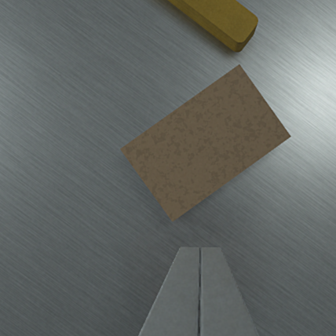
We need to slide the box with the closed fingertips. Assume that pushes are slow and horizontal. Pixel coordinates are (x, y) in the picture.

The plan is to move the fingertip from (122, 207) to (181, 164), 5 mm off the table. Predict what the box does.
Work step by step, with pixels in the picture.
In the picture, it goes mostly right.
The center of mass is at (205, 144).
The push's line passes through the center of mass.
Pushing right, through the center of mass, slides it with almost no turn.
Answer: It slides along with almost no turn.
